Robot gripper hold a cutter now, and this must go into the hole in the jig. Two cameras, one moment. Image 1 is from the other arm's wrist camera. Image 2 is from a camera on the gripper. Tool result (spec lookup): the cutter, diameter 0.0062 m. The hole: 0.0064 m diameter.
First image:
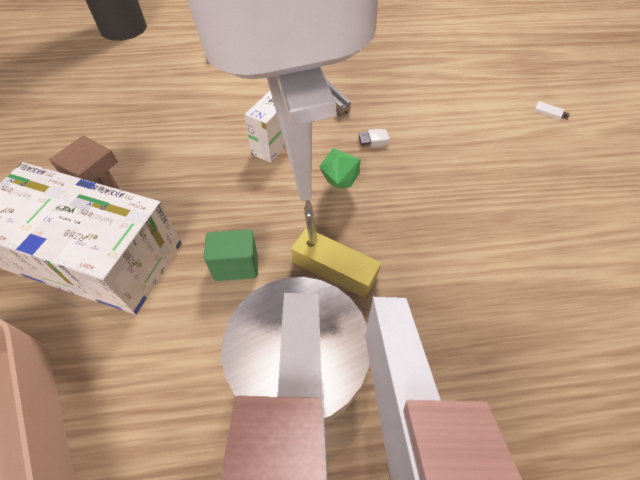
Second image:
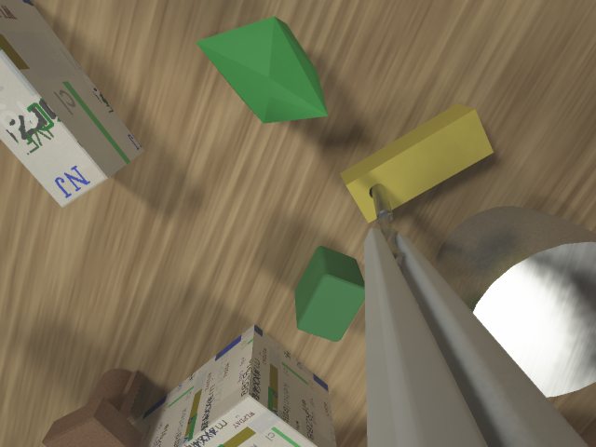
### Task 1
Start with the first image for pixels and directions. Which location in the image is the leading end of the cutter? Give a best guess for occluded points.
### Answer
(313, 241)

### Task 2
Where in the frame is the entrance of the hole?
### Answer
(310, 243)

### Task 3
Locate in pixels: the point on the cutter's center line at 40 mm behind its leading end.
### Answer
(307, 202)

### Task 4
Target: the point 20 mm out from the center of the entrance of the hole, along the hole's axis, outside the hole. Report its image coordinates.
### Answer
(310, 227)

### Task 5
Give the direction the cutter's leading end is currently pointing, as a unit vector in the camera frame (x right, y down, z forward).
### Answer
[0.08, 0.64, 0.76]

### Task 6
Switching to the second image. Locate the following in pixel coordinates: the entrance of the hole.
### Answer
(376, 192)

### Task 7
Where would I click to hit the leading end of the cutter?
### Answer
(378, 189)

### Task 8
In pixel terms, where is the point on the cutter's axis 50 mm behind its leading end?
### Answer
(390, 240)

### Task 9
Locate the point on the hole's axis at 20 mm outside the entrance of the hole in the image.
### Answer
(387, 208)

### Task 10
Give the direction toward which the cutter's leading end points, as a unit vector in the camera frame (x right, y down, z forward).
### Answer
[0.10, -0.42, 0.90]

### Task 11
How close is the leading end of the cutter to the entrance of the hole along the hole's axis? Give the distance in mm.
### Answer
1.5 mm

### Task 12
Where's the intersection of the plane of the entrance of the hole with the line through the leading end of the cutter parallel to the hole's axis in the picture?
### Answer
(377, 188)

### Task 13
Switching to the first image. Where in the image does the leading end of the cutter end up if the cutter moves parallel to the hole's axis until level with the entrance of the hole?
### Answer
(313, 242)

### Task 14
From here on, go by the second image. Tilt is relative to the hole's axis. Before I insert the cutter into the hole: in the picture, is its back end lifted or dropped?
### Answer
Dropped

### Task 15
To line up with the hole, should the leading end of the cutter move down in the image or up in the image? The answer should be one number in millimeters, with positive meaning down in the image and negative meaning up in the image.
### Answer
1.8

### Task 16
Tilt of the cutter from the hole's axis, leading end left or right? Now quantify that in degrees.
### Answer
right, 8°

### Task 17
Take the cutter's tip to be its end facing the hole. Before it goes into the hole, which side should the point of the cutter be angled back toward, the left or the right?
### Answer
It should be angled back toward the left.

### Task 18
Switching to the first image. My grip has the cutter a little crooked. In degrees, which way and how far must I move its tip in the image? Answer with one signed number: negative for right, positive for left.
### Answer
6°

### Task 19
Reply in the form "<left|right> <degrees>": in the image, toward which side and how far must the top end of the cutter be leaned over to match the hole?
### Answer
right 6
